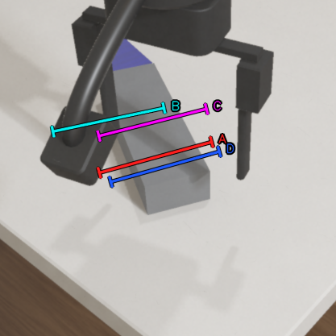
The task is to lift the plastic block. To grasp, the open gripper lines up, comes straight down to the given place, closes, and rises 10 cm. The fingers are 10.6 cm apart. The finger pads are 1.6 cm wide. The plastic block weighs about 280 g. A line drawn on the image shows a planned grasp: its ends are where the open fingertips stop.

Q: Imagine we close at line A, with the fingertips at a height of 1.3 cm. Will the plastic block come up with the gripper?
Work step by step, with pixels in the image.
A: Open fingertips: [99, 172] and [211, 141]
Way in: clear.
The fingers overlap it by 2.1 cm from their tips.
Width at the pads: 5.6 cm
Once gripped, the pads press on it head-on.
Weight: about 280 g
Center of mass: [151, 132], 2.9 cm horizontally from the middle of where it's gripped
The pads can hold that.
Answer: Yes.
